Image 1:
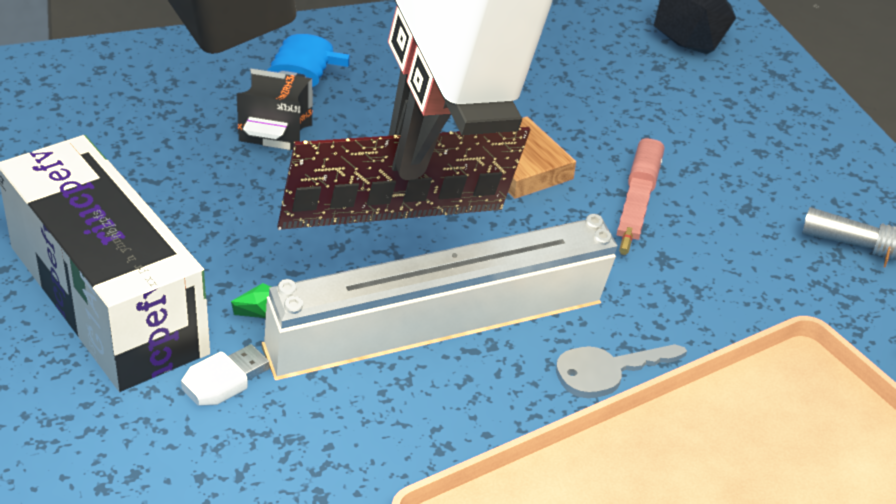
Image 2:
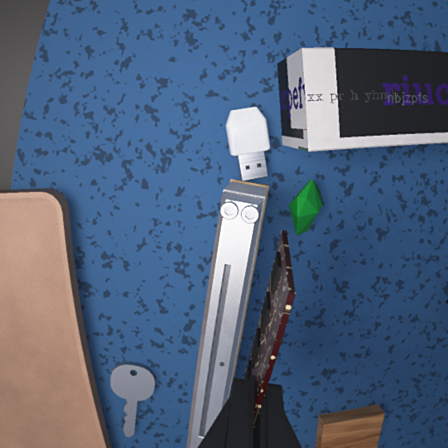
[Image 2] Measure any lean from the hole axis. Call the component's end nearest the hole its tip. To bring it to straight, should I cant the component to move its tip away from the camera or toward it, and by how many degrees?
Tip away from the camera, 7°
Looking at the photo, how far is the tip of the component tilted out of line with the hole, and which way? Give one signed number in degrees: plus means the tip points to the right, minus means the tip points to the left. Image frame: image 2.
-3°
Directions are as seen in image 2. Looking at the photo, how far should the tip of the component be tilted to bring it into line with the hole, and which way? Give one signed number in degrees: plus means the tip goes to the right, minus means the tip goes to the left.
3°
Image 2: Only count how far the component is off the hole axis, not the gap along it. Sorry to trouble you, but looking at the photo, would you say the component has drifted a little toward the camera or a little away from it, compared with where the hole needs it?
toward
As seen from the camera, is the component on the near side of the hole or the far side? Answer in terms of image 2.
near
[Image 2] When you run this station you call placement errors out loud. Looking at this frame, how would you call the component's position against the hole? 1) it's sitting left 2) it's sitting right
2
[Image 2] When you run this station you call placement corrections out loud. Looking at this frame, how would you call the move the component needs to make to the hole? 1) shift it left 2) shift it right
1
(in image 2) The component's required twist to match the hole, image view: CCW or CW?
CCW
